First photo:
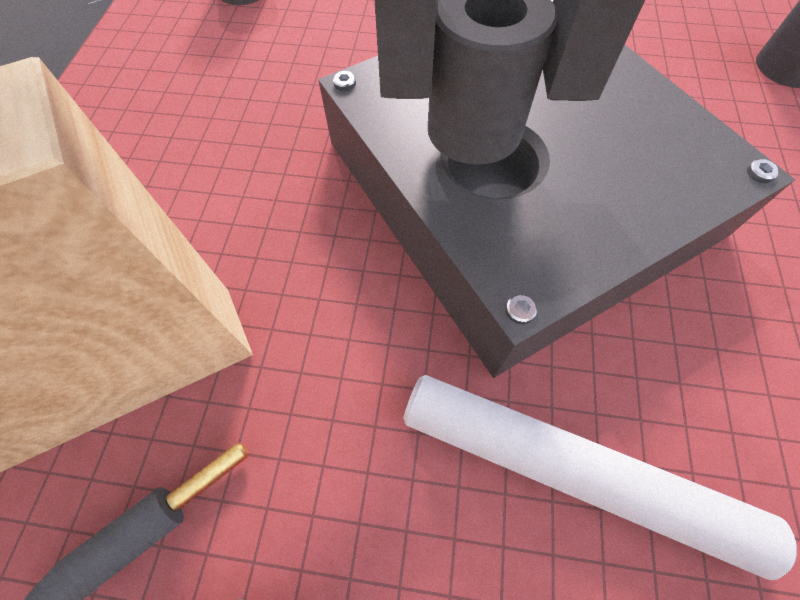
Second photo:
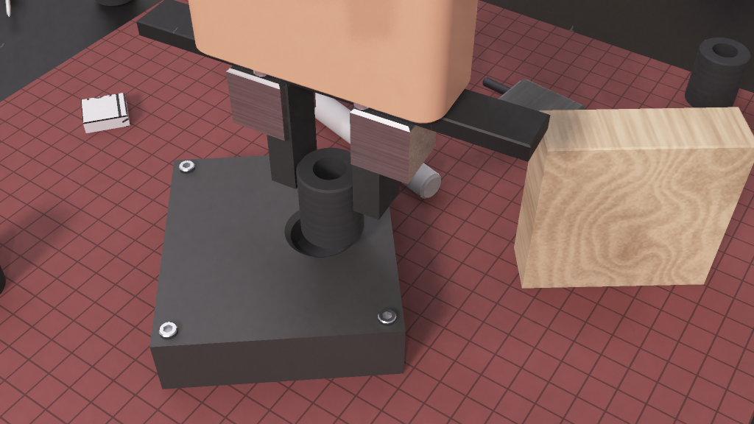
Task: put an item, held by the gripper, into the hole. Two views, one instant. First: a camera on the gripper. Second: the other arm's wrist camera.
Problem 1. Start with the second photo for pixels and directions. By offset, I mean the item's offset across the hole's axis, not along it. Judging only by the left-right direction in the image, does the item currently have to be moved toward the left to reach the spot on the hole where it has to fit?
Yes
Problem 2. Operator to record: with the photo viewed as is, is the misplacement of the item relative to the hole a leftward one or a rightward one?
Rightward
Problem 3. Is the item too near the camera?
Yes
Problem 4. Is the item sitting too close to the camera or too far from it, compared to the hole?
Too close
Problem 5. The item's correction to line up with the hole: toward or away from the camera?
Away
